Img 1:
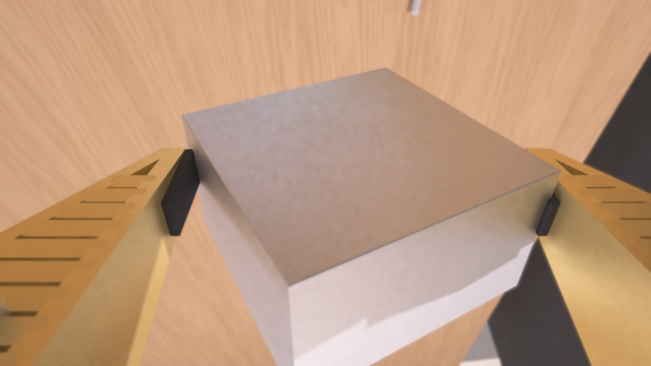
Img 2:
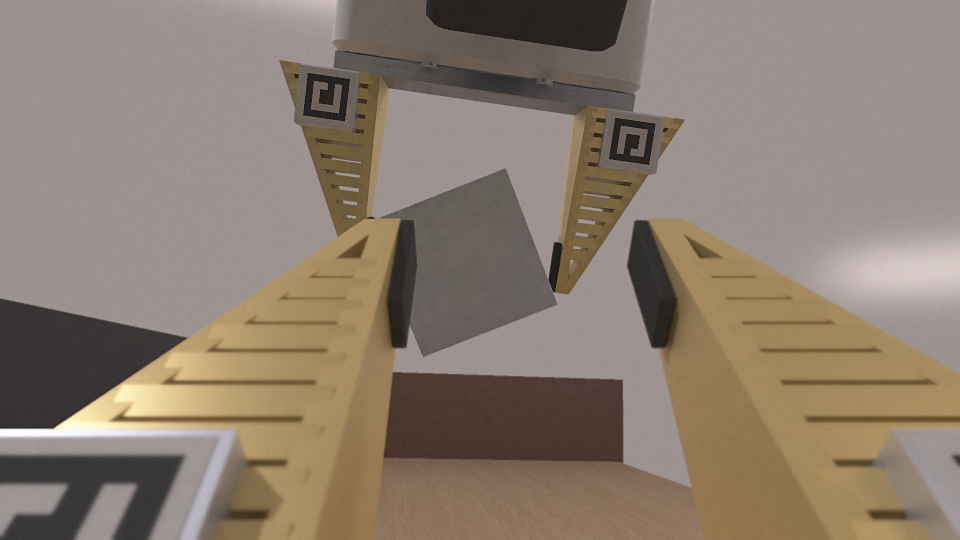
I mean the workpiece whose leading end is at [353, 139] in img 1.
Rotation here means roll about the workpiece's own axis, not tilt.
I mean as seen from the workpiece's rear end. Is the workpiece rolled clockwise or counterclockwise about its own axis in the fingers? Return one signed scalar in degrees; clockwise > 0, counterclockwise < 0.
29.2
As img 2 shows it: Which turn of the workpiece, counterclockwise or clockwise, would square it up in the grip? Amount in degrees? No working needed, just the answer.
Clockwise, 29.2 deg
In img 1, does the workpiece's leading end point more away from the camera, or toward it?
Toward
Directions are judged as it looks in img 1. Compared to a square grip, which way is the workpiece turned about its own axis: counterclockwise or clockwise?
Counterclockwise
